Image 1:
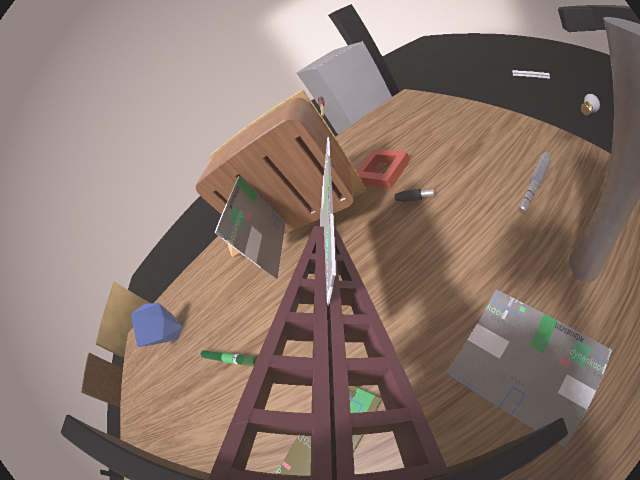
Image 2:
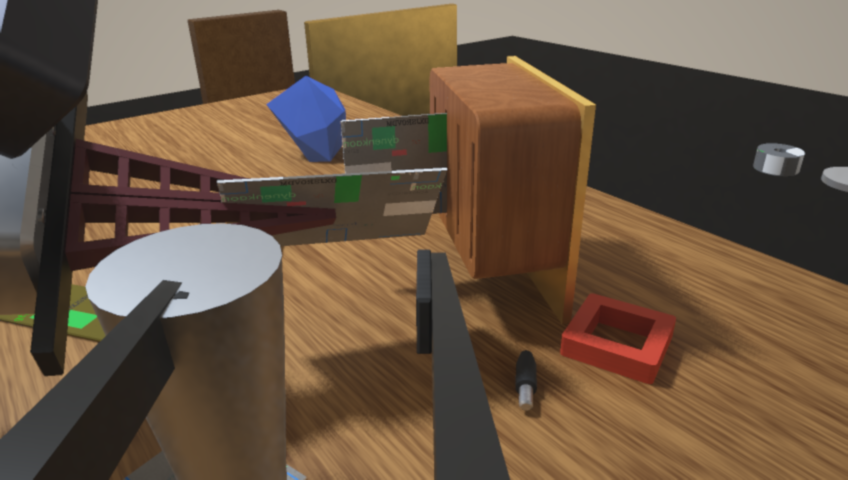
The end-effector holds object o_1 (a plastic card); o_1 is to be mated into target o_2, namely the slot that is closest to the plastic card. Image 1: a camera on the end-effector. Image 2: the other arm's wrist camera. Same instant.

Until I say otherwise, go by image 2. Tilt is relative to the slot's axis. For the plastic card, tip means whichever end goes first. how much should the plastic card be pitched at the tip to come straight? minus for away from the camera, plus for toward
+3.3°

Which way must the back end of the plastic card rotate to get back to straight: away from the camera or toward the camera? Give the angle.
Away from the camera, 3.3°

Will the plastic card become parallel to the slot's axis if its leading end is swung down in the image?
no

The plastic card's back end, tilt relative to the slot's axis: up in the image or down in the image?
up

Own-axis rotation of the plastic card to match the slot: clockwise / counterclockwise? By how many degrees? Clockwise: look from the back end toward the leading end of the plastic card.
counterclockwise, 35.3°

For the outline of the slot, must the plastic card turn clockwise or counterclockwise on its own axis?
counterclockwise

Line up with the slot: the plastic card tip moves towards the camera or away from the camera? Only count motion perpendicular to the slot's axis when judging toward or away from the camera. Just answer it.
away

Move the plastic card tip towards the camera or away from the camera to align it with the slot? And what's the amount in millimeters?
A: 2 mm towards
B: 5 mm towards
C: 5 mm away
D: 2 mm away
C
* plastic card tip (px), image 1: (324, 180)
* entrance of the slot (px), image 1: (322, 171)
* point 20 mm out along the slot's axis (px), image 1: (321, 189)
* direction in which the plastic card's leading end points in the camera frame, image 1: [0.01, -0.72, 0.69]
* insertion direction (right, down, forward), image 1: [0.02, -0.76, 0.65]
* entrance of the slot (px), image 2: (471, 204)
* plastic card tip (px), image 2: (435, 204)
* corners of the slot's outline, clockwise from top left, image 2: (472, 142), (474, 145), (471, 261), (469, 258)
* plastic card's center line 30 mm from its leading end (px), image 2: (365, 209)
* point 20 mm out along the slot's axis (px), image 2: (427, 209)
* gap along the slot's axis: 17 mm
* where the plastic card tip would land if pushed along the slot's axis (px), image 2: (474, 200)
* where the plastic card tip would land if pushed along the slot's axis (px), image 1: (324, 164)

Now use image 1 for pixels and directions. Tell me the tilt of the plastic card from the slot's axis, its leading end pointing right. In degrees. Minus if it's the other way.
-0.3
